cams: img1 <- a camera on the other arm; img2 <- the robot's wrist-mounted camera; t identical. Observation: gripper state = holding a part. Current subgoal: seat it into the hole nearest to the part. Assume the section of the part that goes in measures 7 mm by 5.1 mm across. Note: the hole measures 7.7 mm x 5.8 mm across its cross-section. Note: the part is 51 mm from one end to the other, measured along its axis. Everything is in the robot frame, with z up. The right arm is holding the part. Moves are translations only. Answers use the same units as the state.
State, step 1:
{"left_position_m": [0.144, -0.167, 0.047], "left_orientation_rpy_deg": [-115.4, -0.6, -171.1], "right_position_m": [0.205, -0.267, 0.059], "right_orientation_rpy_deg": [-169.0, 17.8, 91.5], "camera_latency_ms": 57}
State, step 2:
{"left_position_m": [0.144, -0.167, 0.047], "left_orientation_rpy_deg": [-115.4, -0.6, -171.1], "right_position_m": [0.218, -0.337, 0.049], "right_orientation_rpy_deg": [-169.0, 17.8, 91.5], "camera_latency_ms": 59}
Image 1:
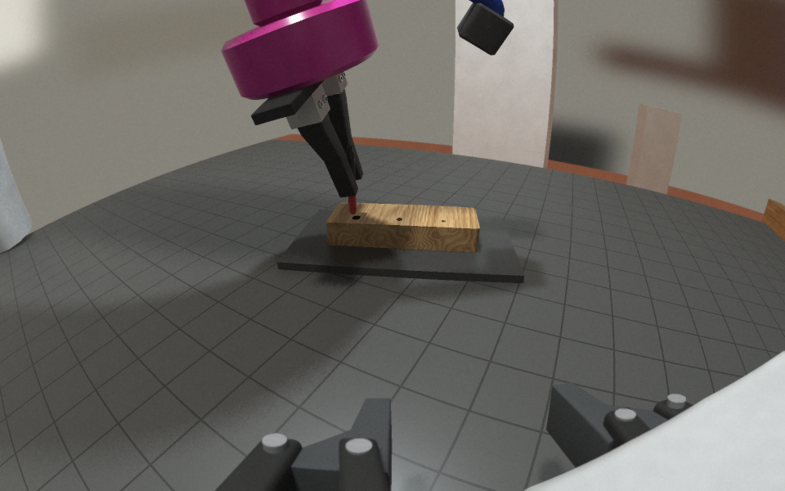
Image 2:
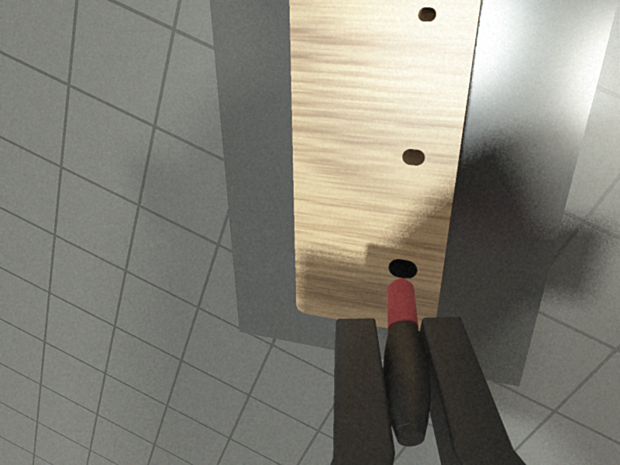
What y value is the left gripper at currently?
-0.167
